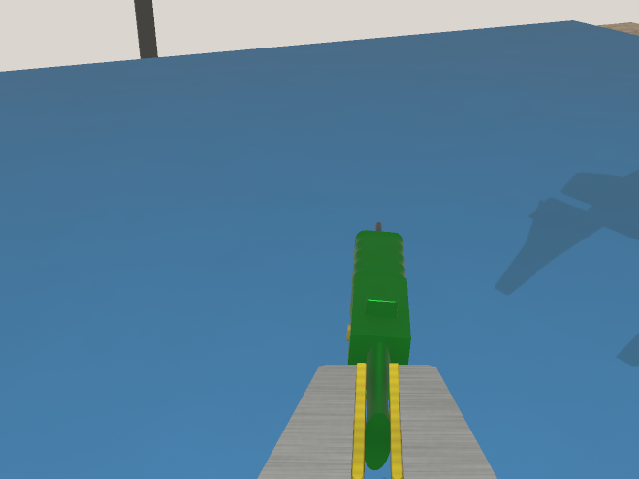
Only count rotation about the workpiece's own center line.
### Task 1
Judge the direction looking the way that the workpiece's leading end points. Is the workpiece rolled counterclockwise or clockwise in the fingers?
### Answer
Clockwise
